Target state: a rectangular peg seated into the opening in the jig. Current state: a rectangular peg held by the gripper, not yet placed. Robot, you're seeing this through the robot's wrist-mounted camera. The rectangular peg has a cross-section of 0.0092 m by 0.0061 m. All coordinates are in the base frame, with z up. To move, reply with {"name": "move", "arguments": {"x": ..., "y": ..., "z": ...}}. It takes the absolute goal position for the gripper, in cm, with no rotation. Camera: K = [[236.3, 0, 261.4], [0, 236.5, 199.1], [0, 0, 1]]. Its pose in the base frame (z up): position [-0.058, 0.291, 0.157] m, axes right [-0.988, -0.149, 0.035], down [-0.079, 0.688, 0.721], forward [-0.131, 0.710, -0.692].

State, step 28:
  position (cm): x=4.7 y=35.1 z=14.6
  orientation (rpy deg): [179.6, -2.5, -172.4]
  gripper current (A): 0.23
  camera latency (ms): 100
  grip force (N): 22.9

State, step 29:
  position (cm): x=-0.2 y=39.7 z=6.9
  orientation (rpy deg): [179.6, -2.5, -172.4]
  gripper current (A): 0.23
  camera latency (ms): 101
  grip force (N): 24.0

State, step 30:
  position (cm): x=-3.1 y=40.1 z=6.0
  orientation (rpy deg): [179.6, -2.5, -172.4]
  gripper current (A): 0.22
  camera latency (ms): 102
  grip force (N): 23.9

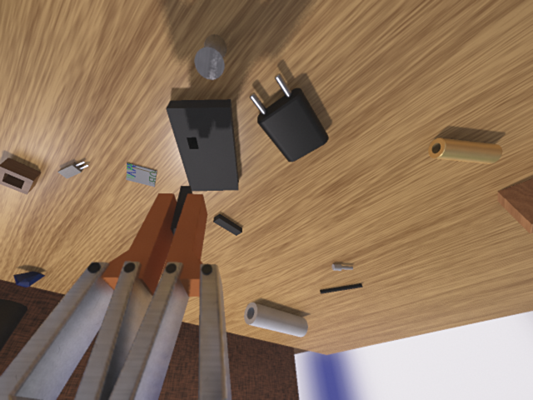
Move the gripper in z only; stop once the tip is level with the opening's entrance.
{"name": "move", "arguments": {"x": -3.1, "y": 40.1, "z": 2.6}}

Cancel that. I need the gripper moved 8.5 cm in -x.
{"name": "move", "arguments": {"x": -11.6, "y": 40.1, "z": 6.0}}
